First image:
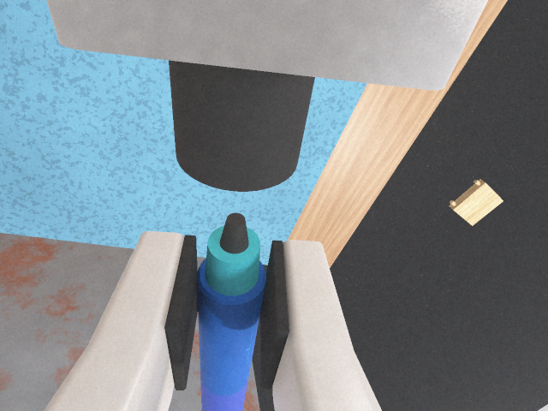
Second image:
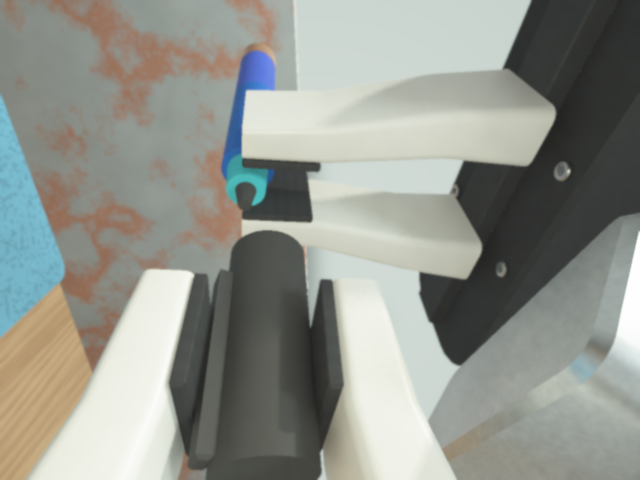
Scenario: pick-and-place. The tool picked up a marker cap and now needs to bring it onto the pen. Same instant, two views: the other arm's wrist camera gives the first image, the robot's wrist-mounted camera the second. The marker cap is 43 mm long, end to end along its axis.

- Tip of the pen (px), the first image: [236, 219]
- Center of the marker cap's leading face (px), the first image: [238, 155]
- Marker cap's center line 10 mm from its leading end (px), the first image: [242, 79]
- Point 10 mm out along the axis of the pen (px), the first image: [239, 173]
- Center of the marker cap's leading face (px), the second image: [267, 256]
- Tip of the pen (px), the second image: [244, 205]
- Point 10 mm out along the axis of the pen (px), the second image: [241, 232]
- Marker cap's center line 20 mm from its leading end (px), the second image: [266, 335]
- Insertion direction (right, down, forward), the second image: [-0.08, -0.67, 0.74]
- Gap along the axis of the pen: 17 mm
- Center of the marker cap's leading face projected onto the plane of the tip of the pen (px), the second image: [269, 207]
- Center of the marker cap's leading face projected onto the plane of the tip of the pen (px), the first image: [232, 244]
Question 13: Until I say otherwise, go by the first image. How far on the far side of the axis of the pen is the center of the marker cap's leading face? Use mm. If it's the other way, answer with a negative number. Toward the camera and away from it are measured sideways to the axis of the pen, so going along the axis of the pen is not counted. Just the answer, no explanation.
-6
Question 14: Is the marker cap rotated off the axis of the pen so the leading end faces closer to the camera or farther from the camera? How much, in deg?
0°
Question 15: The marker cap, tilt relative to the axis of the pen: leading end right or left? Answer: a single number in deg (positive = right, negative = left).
0
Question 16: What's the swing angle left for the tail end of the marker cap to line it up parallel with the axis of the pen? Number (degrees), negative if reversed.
0
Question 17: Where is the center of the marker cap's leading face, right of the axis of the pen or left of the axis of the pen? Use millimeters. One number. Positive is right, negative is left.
0
